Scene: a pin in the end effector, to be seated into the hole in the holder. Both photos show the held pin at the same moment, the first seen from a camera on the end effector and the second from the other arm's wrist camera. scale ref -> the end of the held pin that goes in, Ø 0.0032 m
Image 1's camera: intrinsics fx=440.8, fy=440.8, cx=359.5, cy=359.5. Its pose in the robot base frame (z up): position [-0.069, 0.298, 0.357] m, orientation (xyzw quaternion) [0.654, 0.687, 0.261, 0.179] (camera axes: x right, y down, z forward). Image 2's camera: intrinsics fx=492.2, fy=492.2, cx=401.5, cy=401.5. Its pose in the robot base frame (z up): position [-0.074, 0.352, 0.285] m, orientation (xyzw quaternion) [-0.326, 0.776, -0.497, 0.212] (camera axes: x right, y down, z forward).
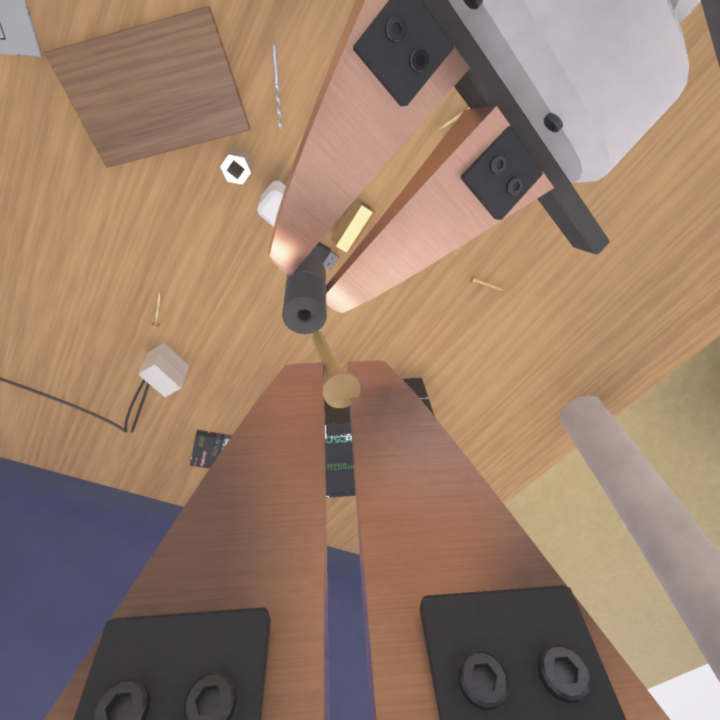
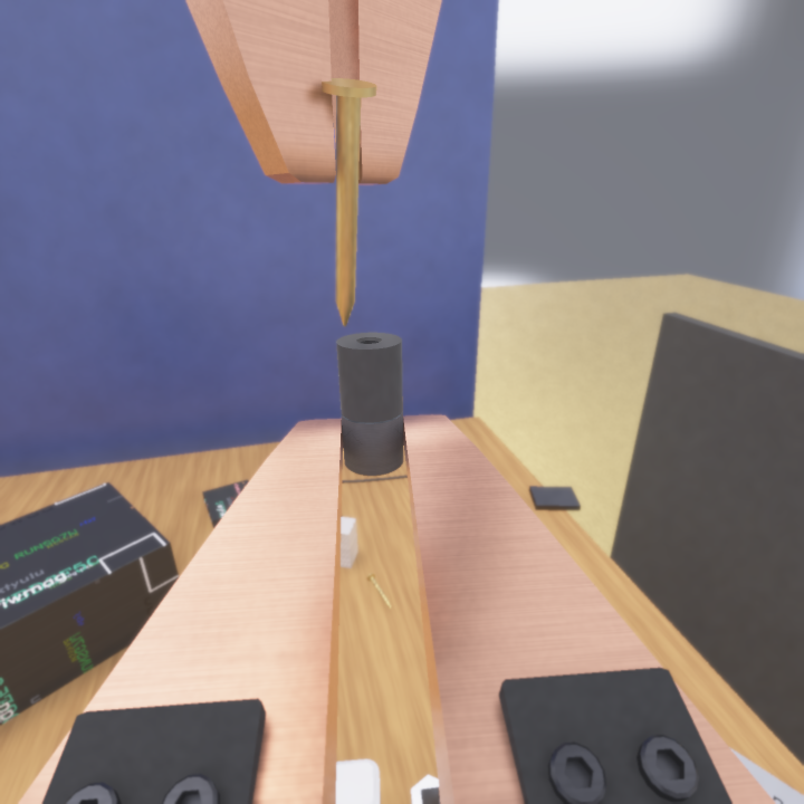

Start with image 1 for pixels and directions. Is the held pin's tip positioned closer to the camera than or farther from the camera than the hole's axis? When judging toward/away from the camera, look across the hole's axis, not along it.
farther

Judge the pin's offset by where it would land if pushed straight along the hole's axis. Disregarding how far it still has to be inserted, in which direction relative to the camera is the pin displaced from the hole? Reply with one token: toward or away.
away

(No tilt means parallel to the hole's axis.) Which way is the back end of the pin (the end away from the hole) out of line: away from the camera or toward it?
Toward it

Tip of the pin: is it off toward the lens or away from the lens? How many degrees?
Away from the lens, 17°

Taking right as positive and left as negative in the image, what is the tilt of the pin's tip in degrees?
-8°

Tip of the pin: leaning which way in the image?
Left

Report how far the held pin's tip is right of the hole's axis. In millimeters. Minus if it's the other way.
3

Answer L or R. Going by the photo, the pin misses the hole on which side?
R
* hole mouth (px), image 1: (304, 316)
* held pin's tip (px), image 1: (315, 331)
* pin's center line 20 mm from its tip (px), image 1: (328, 360)
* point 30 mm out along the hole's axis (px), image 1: (300, 396)
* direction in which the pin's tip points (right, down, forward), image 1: [-0.23, -0.37, 0.90]
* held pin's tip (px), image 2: (344, 326)
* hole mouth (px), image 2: (369, 340)
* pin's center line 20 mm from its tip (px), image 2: (346, 208)
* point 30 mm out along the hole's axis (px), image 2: (361, 147)
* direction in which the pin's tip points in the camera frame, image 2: [-0.09, 0.76, 0.64]
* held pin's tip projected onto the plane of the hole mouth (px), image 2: (345, 340)
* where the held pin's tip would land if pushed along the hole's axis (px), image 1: (315, 326)
